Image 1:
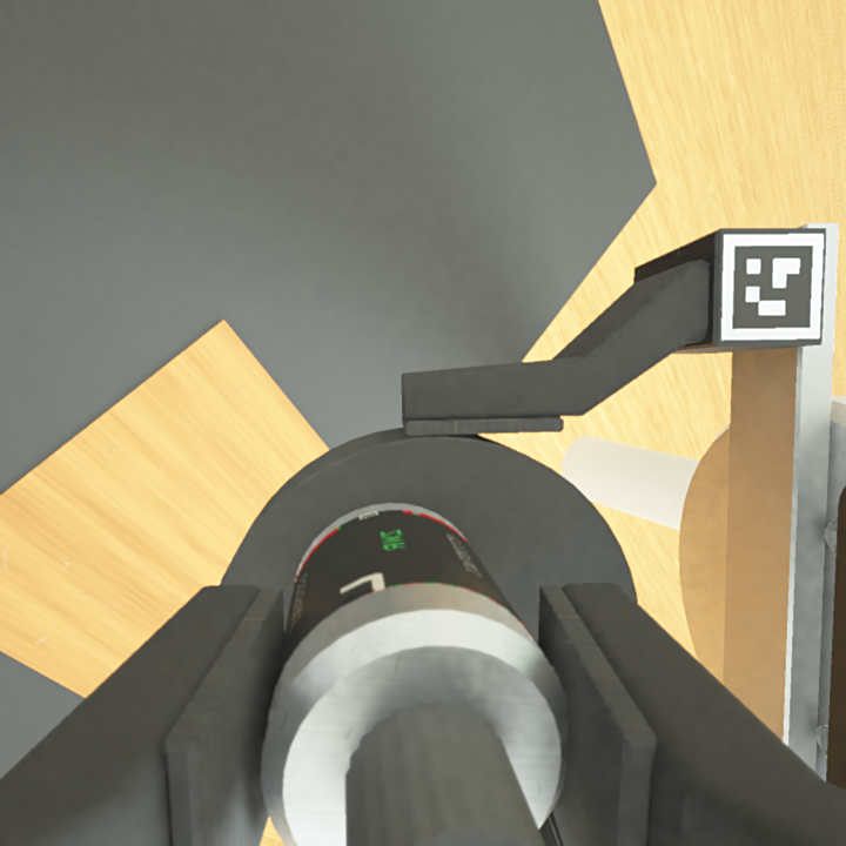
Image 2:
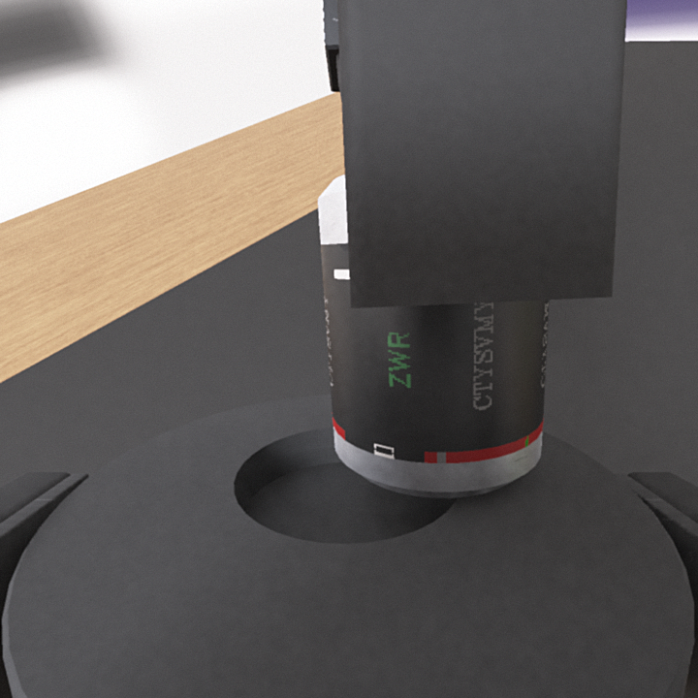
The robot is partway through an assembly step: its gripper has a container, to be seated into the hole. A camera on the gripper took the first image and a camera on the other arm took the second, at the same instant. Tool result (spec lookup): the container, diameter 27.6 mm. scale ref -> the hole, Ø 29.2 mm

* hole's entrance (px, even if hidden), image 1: (414, 660)
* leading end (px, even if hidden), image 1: (388, 588)
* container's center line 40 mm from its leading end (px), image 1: (435, 814)
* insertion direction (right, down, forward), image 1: [-0.15, -0.09, 0.98]
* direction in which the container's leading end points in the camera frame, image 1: [-0.15, -0.13, 0.98]
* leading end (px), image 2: (433, 451)
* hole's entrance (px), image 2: (347, 471)
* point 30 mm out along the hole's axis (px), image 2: (342, 237)
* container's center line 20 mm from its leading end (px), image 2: (431, 309)
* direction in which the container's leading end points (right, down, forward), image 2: [0.06, 0.97, 0.23]
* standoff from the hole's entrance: 0.001 m
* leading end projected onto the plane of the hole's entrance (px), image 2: (433, 456)
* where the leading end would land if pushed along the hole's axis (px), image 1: (387, 586)

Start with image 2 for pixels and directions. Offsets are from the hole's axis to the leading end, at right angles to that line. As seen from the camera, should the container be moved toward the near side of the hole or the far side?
near

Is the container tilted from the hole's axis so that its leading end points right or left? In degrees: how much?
right, 2 degrees

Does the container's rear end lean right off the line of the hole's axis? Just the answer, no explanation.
no

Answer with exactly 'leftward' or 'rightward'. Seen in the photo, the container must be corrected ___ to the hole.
leftward

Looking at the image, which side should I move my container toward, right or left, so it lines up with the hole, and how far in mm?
Left, 12 mm
